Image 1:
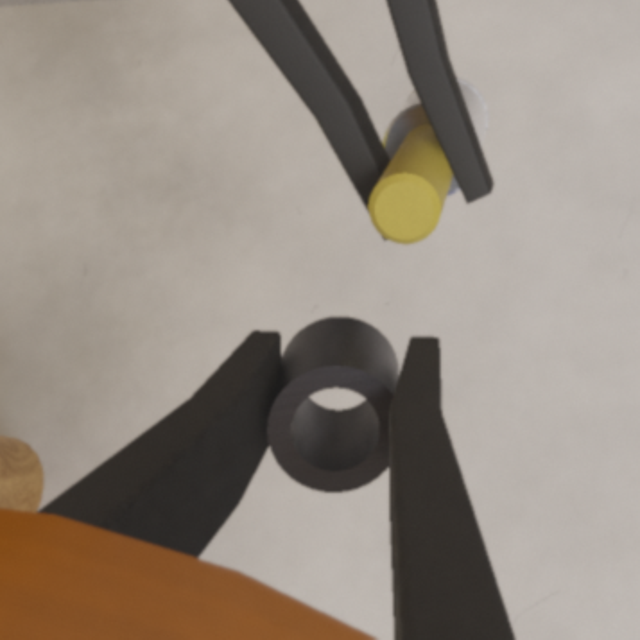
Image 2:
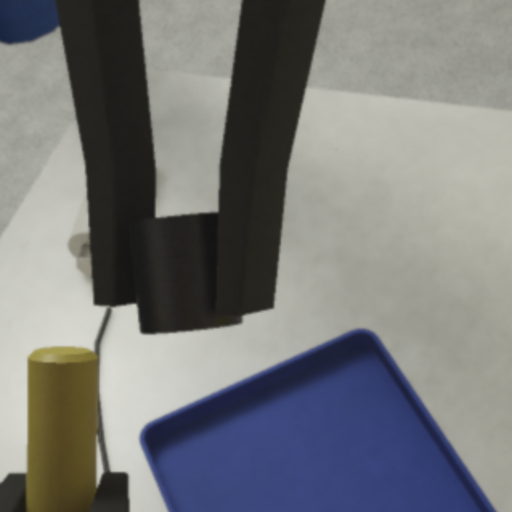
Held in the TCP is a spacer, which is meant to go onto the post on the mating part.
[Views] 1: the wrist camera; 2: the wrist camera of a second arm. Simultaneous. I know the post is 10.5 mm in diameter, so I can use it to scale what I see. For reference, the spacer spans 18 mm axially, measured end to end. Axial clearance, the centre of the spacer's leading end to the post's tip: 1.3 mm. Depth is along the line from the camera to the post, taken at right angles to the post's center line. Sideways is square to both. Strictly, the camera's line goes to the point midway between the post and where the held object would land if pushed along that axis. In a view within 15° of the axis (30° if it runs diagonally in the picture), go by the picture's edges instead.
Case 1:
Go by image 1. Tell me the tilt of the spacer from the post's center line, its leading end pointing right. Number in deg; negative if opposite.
-7.7
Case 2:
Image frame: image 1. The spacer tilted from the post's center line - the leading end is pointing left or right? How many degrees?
7.7° left
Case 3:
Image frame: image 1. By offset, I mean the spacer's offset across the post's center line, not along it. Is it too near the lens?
No
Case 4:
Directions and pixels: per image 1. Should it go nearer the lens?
Yes
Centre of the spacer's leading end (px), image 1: [339, 372]
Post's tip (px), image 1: [404, 210]
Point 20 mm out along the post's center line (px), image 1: [386, 249]
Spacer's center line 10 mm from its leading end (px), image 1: [337, 402]
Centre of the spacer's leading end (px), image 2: [191, 328]
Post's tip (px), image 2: [62, 350]
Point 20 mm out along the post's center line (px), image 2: [63, 214]
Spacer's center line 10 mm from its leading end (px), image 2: [185, 268]
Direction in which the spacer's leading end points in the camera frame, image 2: [0.11, 0.99, 0.00]
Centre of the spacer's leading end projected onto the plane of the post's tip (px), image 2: [191, 336]
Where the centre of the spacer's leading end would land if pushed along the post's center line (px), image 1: [340, 369]
